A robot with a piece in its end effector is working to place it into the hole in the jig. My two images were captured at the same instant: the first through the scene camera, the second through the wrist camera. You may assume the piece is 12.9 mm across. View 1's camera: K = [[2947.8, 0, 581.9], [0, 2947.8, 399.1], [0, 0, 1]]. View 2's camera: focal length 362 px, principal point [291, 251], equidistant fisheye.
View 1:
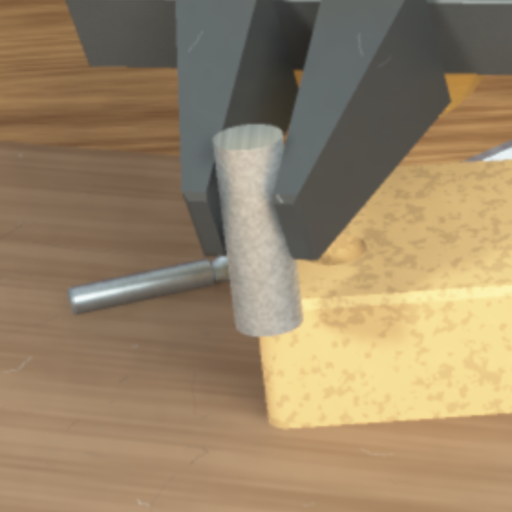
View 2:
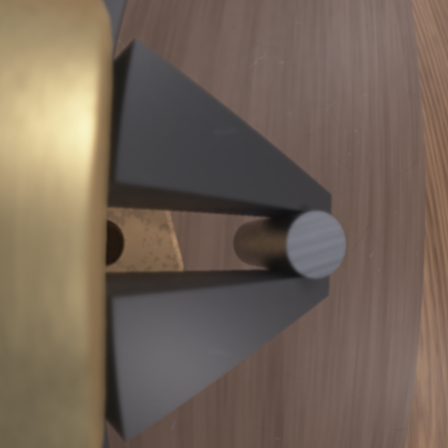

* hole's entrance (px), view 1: [334, 249]
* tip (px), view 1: [269, 322]
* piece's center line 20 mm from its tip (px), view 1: [258, 224]
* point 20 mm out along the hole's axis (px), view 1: [325, 160]
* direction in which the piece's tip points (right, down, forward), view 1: [0.06, 0.89, 0.45]
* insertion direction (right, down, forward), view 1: [0.04, 0.85, 0.52]
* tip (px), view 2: [254, 243]
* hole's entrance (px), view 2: [101, 243]
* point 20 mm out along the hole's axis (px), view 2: [99, 240]
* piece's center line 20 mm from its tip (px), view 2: [282, 243]
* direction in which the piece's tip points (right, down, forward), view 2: [-0.41, -0.03, 0.91]
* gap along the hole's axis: 7.5 mm
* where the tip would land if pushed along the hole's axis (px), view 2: [245, 243]
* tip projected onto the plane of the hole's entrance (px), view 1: [273, 356]
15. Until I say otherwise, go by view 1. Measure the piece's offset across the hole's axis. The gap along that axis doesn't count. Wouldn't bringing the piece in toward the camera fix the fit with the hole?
No
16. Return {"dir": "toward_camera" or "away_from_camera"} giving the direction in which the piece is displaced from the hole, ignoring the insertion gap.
{"dir": "toward_camera"}
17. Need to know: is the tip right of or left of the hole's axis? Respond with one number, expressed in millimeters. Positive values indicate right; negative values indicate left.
-13.9
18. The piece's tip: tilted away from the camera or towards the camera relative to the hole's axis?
towards
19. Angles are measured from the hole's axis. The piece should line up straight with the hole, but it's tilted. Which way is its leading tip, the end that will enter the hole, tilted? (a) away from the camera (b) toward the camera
b
